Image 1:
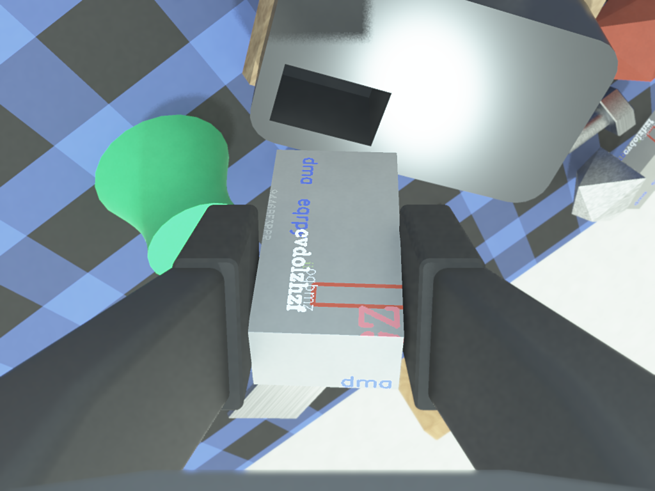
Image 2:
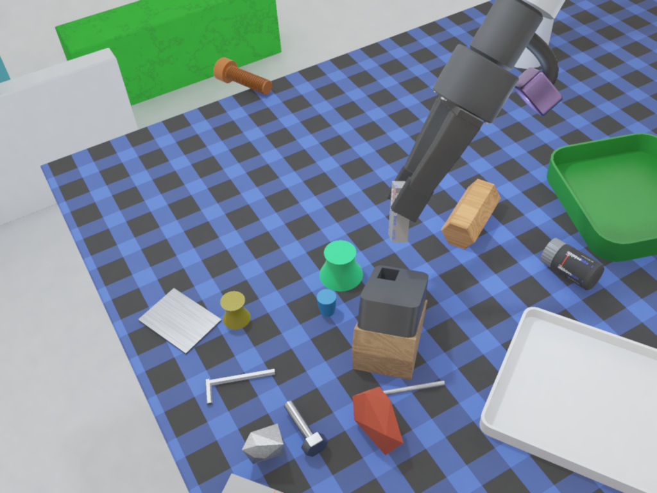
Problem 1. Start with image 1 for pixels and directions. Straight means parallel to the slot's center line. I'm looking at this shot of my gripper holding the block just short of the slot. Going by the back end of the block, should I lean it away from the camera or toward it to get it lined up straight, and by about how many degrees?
Toward the camera, 2°
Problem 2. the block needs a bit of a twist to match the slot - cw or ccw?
cw
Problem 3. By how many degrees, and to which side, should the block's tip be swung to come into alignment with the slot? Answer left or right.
2 degrees, left
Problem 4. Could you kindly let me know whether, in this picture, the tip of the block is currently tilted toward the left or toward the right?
The tip is tilted toward the right.
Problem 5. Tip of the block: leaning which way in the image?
Right
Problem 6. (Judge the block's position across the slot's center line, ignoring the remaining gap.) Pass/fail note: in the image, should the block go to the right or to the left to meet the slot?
To the left
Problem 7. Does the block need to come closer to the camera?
No.
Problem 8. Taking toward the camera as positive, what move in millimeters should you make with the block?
-4.5 mm
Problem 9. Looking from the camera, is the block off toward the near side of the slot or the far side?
Near side
